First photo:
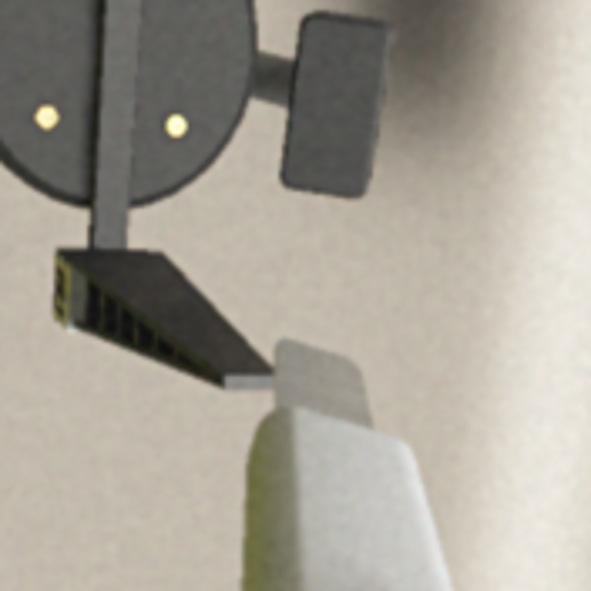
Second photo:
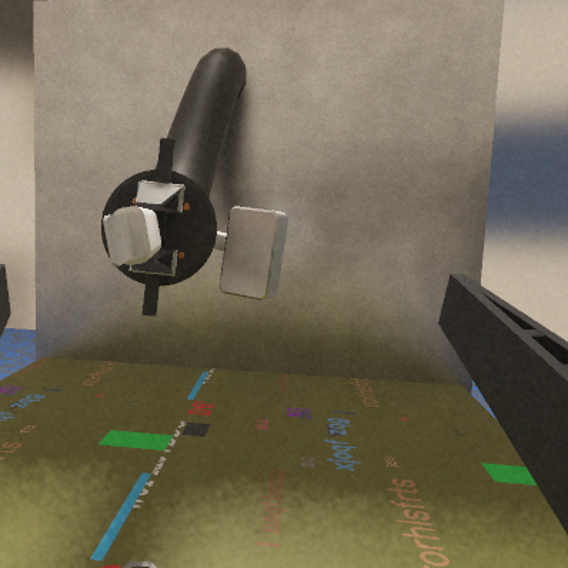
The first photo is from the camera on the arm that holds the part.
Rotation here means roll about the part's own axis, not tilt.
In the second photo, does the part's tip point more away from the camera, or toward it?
Toward
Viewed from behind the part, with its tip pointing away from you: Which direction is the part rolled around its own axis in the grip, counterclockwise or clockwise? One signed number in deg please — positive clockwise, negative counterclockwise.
+16
